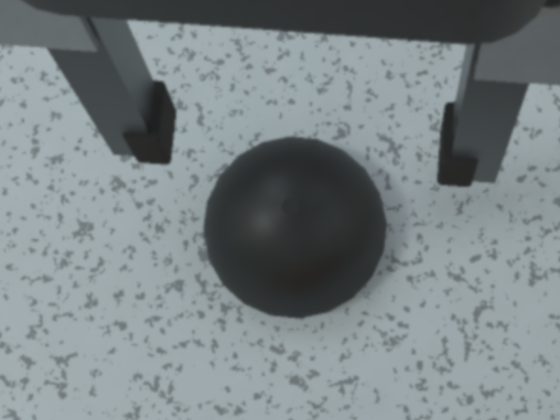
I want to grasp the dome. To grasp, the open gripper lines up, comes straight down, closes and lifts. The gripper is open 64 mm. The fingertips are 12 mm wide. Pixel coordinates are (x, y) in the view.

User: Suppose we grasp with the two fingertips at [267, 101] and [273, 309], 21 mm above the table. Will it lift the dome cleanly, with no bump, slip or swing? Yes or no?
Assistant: No
